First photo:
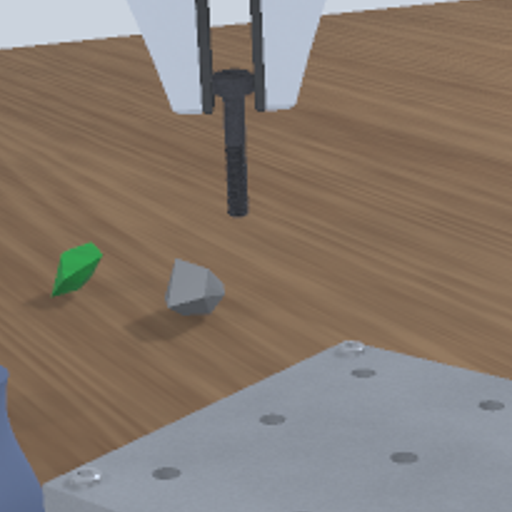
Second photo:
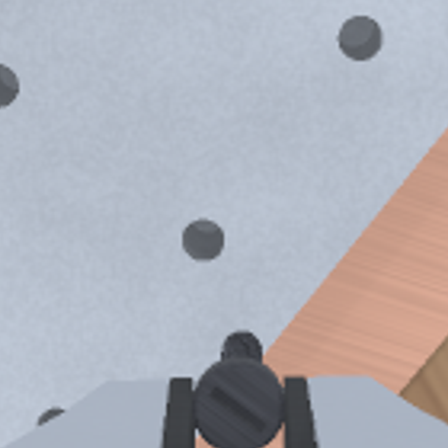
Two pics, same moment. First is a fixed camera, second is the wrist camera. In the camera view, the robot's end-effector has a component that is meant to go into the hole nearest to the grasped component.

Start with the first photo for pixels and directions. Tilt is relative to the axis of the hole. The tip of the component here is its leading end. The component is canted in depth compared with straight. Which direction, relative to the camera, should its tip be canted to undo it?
Toward the camera
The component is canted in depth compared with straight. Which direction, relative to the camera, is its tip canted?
Away from the camera
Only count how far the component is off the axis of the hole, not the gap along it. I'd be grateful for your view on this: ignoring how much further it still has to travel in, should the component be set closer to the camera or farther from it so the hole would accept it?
closer
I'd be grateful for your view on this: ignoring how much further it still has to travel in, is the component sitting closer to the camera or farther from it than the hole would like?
farther
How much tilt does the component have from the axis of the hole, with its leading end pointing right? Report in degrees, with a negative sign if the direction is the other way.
1
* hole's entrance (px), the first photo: (272, 419)
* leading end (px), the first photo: (238, 213)
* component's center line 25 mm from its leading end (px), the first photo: (232, 84)
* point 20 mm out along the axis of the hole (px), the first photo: (270, 323)
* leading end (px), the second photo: (242, 349)
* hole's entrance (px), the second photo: (203, 240)
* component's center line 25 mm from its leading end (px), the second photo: (238, 404)
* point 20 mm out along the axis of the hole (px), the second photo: (195, 280)
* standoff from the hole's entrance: 41.2 mm
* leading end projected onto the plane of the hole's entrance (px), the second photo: (247, 252)
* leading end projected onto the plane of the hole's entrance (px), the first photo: (244, 416)
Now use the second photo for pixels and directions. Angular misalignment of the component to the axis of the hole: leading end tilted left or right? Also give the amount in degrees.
0°
